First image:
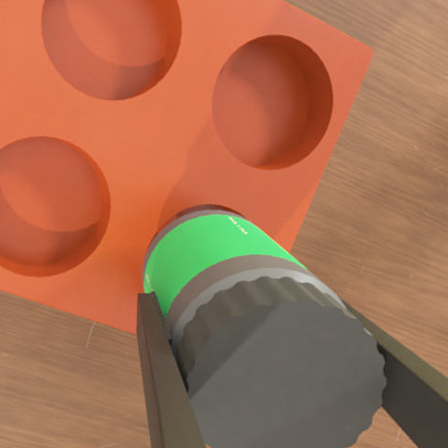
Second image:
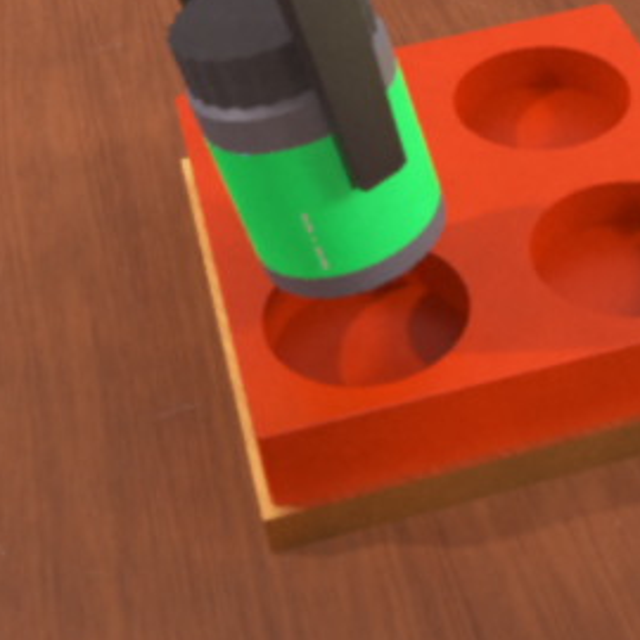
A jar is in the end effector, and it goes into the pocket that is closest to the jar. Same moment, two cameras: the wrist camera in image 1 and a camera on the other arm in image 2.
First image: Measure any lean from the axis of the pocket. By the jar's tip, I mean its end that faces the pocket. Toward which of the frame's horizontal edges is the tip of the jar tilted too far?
Toward the top edge
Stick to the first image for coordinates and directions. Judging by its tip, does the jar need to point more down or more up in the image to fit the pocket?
down
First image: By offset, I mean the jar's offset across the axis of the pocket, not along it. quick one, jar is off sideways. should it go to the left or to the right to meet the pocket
to the right
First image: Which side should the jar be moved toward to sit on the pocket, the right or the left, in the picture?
right
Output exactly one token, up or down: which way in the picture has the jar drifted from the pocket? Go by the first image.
up
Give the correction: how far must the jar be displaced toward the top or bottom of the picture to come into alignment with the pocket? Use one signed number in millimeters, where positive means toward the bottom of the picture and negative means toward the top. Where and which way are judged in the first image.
+4.3 mm
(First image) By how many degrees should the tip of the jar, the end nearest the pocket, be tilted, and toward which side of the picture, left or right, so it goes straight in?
10° to the left
